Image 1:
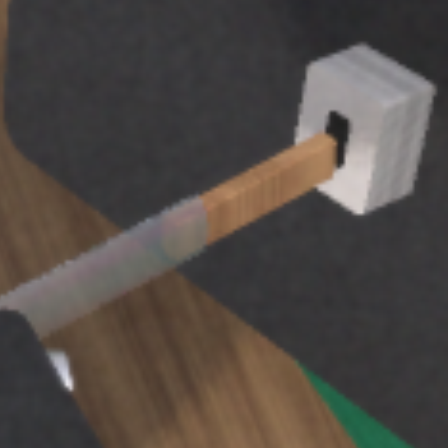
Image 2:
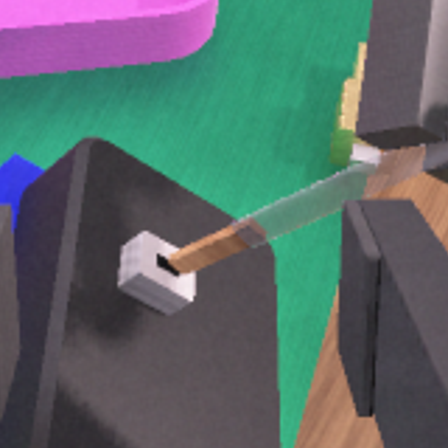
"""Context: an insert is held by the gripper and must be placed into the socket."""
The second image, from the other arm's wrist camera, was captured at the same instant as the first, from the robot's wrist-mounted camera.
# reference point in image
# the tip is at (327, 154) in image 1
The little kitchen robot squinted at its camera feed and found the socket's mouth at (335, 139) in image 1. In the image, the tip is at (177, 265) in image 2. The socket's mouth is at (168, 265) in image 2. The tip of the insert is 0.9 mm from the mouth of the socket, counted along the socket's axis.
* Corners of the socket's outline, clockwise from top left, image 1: (330, 108), (351, 121), (341, 170), (321, 156)
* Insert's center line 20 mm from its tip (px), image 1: (145, 251)
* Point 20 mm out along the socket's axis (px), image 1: (160, 212)
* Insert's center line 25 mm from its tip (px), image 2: (297, 210)
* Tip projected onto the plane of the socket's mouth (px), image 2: (173, 267)
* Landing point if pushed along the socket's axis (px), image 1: (335, 151)
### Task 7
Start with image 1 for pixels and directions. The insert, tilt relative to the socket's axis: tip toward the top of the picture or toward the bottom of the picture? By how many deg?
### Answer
Up, 5°
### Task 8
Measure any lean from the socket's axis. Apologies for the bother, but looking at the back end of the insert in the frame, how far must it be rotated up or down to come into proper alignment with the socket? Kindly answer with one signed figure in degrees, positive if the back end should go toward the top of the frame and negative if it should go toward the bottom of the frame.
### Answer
+5°
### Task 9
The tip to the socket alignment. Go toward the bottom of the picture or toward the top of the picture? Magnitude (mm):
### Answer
Up, 0.9 mm
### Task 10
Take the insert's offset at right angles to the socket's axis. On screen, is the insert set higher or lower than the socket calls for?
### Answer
lower
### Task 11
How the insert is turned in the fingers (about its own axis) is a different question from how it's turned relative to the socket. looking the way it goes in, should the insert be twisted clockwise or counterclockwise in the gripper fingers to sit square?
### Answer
counterclockwise
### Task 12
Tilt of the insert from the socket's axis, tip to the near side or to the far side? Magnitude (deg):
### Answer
Near side, 8°
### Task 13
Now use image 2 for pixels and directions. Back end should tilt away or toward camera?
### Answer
toward
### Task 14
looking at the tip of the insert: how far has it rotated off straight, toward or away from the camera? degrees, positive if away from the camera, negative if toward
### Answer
-4°
